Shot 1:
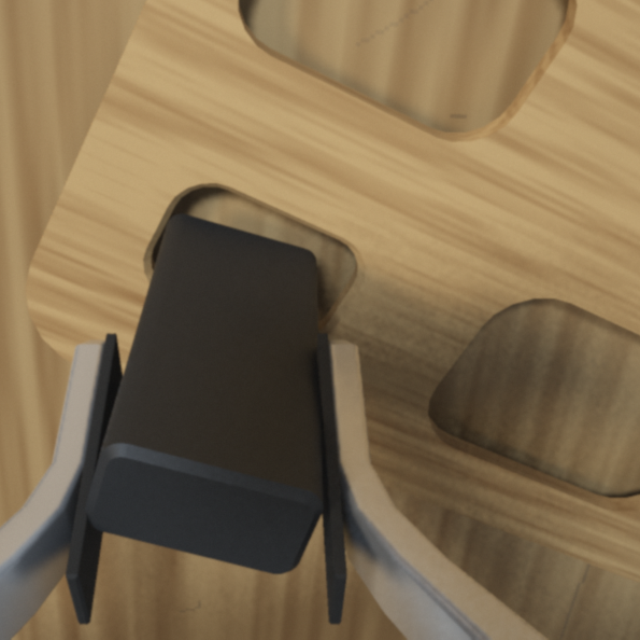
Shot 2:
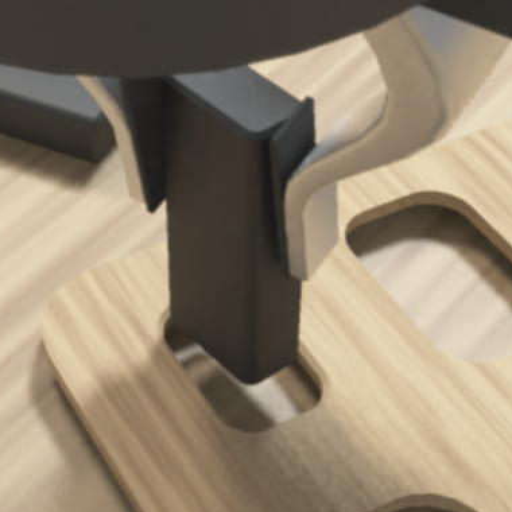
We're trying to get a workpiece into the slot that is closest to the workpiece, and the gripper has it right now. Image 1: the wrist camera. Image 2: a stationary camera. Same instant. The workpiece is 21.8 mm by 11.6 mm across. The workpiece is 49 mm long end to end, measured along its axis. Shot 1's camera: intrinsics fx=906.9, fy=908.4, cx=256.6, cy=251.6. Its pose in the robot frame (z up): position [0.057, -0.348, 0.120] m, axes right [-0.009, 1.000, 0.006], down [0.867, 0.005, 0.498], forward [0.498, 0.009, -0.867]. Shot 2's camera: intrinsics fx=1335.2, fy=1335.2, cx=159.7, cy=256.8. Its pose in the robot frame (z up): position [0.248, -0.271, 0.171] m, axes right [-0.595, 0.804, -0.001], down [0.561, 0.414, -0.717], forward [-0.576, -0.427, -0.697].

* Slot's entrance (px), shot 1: [254, 269]
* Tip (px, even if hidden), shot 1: [235, 263]
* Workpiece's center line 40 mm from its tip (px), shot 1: [210, 451]
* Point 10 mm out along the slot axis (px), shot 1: [254, 307]
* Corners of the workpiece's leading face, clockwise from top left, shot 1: [176, 214], [313, 253], [292, 309], [159, 272]
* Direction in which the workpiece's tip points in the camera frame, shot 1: [0.04, -0.48, 0.88]
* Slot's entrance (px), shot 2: [241, 354]
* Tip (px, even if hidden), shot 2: [232, 339]
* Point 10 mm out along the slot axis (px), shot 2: [244, 312]
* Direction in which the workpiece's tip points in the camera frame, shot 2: [0.03, 0.75, 0.66]
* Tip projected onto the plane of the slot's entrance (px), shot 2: [232, 342]
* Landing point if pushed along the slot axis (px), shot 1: [235, 260]
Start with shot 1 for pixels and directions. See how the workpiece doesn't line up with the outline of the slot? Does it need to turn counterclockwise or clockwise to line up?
clockwise
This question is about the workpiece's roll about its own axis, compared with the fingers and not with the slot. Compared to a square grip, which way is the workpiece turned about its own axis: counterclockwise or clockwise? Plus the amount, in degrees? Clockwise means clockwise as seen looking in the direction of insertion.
Clockwise, 17 degrees
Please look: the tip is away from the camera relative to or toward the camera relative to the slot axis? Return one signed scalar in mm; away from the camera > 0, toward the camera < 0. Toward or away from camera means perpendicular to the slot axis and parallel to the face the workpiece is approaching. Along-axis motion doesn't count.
-1
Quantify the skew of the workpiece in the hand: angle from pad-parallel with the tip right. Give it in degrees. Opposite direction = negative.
3
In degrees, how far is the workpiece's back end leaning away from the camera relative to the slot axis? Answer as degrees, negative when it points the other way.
-1
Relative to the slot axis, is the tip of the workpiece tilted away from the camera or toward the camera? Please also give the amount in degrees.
Away, 1 degree
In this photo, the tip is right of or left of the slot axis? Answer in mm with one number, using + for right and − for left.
-3
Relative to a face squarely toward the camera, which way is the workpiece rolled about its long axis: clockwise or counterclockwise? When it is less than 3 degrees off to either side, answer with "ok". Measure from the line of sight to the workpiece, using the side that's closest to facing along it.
Clockwise
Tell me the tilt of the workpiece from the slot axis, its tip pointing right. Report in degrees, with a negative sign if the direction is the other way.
3
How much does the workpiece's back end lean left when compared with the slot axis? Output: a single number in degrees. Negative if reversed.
3
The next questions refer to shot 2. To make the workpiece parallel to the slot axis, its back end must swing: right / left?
Right
